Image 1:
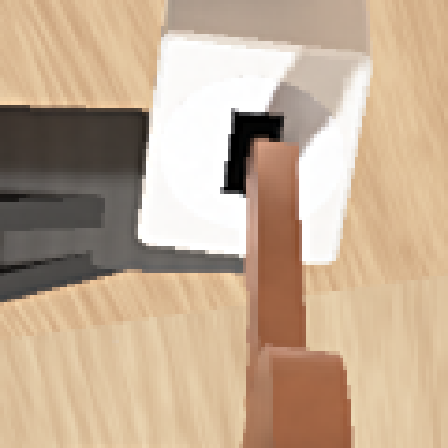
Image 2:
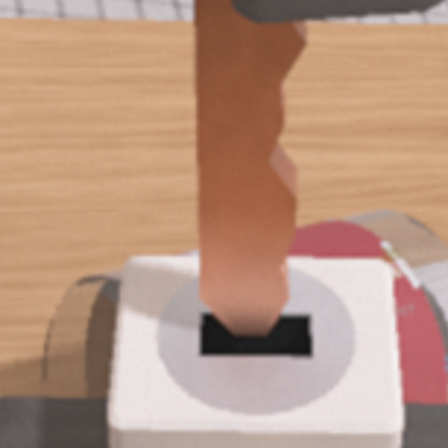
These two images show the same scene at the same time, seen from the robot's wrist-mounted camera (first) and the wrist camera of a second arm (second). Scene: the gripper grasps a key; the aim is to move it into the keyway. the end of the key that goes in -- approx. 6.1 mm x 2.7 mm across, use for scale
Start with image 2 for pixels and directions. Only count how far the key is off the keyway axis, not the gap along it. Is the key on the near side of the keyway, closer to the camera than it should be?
No

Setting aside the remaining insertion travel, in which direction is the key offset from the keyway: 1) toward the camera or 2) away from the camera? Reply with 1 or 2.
2
